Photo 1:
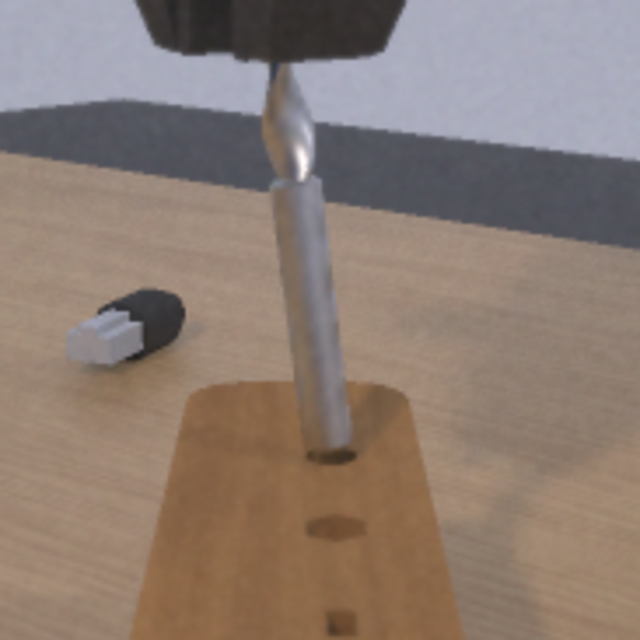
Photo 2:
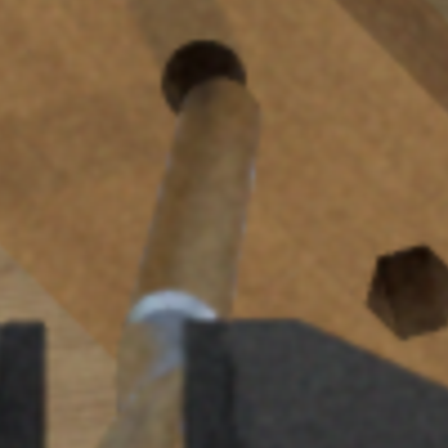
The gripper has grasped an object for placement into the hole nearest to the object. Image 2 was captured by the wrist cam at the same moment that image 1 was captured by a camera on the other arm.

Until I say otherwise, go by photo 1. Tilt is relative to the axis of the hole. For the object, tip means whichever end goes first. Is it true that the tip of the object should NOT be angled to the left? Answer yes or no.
no
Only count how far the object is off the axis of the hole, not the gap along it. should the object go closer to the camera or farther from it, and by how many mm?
farther from the camera, 2.0 mm
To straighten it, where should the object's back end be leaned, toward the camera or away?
It should be leaned toward the camera.
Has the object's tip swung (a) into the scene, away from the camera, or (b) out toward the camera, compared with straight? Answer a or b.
b
